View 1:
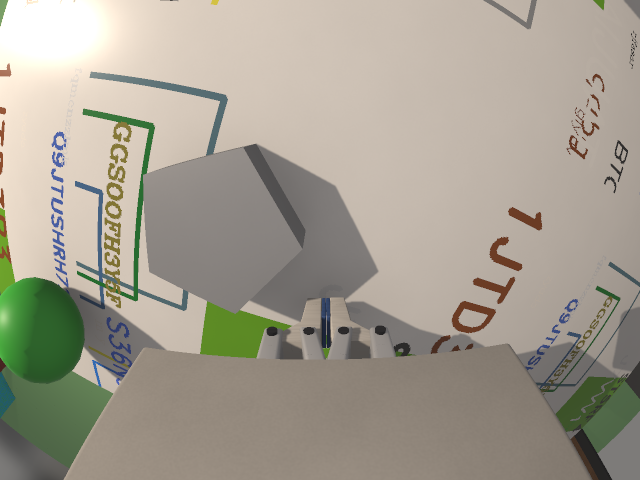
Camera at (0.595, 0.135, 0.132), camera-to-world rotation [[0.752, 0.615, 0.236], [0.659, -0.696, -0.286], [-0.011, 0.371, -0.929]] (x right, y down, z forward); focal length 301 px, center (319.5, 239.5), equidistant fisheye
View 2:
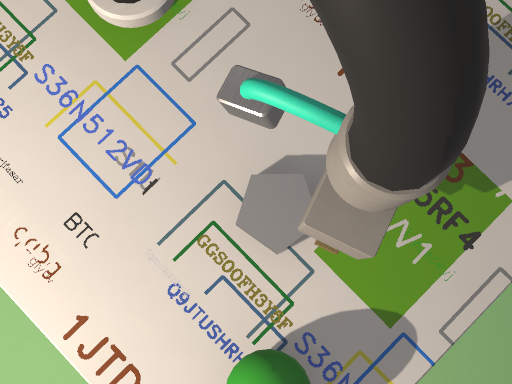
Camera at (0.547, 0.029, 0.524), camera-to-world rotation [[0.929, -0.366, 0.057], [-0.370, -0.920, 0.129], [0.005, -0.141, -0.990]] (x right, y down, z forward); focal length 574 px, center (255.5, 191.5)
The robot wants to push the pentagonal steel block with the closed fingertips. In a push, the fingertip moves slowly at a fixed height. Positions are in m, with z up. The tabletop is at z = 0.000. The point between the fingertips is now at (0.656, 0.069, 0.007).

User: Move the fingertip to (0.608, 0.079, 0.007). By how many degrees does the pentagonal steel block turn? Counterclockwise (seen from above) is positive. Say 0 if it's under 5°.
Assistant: 11
